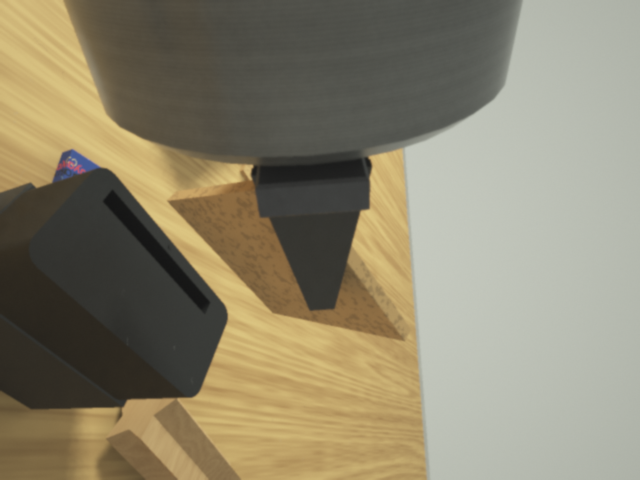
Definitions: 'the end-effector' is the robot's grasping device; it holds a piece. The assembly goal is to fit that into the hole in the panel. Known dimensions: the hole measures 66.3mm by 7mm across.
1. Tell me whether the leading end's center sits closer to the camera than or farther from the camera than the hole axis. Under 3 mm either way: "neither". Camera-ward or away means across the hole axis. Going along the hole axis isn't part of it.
farther

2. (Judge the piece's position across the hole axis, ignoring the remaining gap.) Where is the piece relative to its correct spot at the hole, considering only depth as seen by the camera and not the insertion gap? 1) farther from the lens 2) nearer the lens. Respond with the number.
1
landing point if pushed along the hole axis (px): (172, 267)
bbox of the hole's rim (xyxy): [102, 189, 210, 314]

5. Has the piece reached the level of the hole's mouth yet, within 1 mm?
no
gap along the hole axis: 28 mm

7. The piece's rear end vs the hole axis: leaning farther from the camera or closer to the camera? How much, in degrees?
closer, 24 degrees

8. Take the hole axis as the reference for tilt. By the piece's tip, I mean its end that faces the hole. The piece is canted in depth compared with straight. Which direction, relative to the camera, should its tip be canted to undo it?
Toward the camera

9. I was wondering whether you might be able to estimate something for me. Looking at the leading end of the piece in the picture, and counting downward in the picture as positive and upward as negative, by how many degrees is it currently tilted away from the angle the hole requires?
-7°
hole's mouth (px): (163, 258)
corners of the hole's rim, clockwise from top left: (112, 189), (210, 302), (204, 314), (102, 201)
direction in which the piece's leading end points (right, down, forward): [-0.69, -0.01, 0.72]
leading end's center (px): (228, 257)
